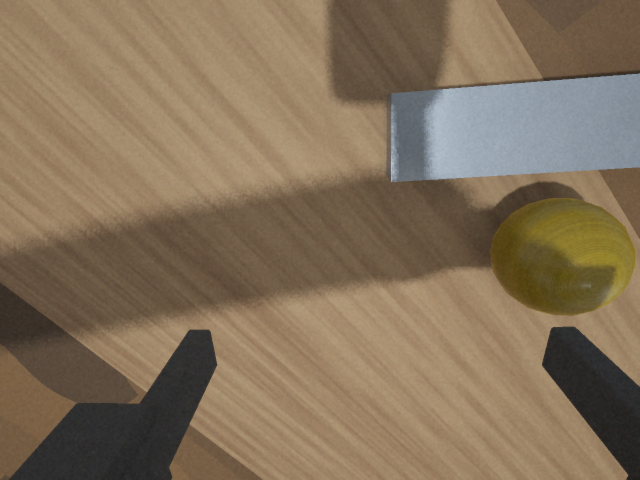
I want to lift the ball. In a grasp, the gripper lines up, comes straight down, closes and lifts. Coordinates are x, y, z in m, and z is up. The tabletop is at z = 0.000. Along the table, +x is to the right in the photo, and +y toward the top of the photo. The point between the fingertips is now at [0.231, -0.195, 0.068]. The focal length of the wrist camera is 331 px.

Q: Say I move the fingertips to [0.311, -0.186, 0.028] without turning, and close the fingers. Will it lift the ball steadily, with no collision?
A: Yes.
